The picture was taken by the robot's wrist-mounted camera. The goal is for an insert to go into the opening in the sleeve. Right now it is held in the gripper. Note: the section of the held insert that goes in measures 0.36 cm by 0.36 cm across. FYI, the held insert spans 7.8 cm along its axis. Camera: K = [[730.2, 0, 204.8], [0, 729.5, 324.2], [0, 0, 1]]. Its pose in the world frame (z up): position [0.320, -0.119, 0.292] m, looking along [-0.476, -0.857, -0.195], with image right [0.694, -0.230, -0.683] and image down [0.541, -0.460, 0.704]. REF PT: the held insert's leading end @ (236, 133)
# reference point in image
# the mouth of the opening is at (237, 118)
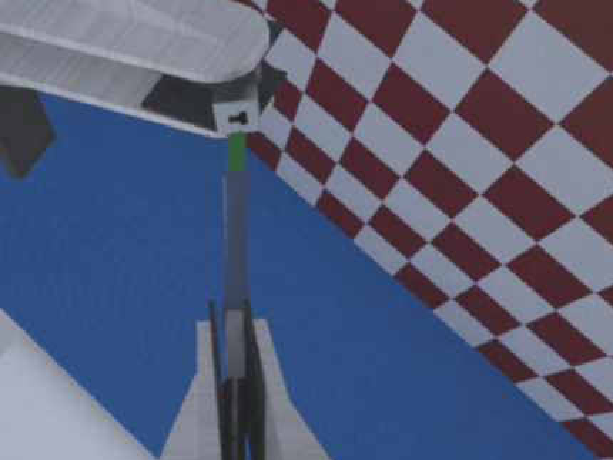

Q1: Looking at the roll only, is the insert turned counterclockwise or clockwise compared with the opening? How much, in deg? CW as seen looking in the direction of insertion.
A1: Unclear from this view: somewhere between 26° clockwise and 3° counterclockwise. I'd look again from closer, or from another side.
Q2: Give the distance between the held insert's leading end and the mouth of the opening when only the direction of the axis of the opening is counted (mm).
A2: 7.7
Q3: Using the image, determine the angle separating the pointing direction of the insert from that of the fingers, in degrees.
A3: 35
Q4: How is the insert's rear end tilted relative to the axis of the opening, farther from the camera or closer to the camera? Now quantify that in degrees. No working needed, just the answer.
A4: 0°
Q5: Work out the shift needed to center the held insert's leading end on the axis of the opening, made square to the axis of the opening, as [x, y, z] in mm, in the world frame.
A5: [0.0, -3.6, 0.0]
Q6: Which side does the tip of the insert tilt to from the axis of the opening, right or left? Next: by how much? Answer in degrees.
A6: 4° right
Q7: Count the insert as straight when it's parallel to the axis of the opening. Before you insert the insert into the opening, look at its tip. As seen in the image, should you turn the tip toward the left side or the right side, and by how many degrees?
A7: The left side, 4 degrees
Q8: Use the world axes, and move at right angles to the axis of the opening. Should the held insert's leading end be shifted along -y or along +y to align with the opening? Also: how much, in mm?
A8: 3.6 mm -y
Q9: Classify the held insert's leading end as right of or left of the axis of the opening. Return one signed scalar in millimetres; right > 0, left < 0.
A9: -0.5
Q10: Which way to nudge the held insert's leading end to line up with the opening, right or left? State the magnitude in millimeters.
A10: 0.5 mm right
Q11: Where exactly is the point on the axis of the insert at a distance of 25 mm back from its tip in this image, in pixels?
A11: (235, 229)
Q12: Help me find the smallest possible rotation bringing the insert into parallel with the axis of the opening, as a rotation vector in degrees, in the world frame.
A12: [0, 4, 0]
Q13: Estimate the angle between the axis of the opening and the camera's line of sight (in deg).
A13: 46
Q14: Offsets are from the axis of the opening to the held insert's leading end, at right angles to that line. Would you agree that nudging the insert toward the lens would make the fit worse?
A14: Yes
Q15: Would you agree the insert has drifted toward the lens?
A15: Yes
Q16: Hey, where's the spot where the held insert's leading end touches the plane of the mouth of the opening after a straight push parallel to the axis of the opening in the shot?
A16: (234, 107)
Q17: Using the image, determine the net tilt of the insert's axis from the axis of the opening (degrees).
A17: 4
